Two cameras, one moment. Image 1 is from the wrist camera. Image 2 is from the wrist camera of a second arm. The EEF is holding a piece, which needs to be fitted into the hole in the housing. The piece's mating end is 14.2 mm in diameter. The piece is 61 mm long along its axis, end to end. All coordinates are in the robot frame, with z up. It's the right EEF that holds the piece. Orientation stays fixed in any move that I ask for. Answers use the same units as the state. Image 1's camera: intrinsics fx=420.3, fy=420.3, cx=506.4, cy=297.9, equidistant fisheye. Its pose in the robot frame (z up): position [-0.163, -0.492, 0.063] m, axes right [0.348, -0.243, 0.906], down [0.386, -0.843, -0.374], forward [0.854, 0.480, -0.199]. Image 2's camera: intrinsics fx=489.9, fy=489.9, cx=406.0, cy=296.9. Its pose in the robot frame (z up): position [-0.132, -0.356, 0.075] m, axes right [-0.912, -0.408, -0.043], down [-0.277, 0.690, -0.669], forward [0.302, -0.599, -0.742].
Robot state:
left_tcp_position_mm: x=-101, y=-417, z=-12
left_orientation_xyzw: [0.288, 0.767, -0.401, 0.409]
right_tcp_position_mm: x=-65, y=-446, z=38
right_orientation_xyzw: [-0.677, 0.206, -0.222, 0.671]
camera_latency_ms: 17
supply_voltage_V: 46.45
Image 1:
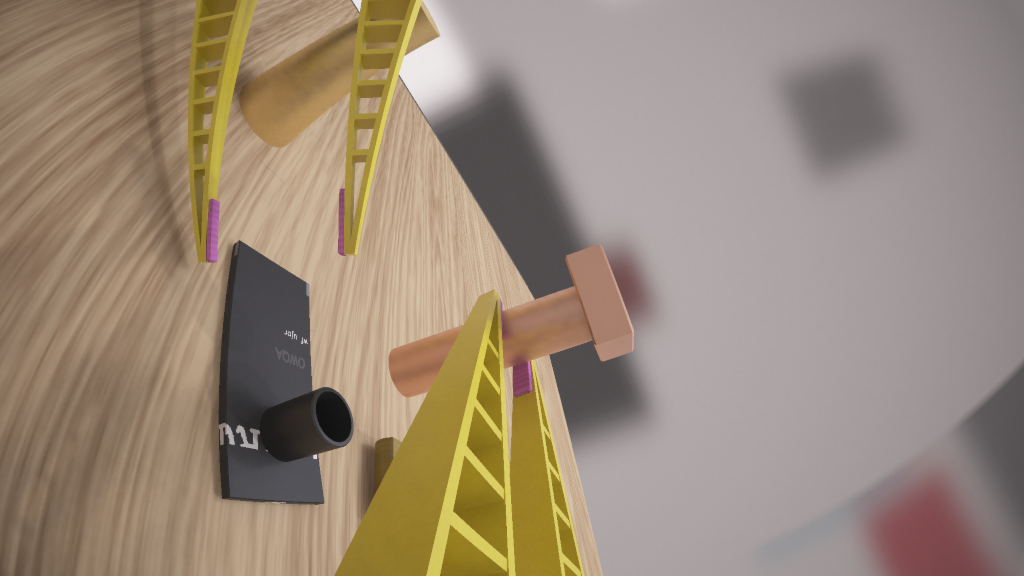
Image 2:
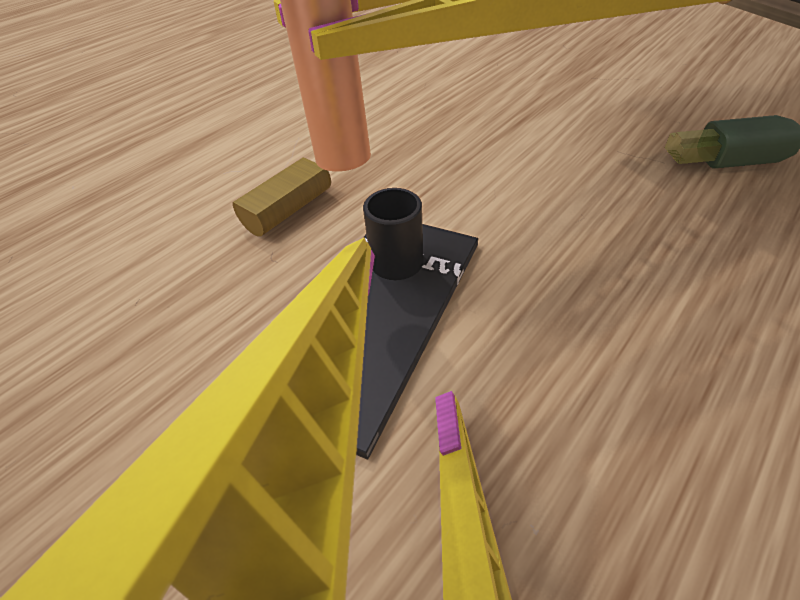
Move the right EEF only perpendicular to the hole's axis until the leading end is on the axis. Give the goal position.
x=-73, y=-455, z=38
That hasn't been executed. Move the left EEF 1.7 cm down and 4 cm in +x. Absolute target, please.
x=-61, y=-417, z=-29
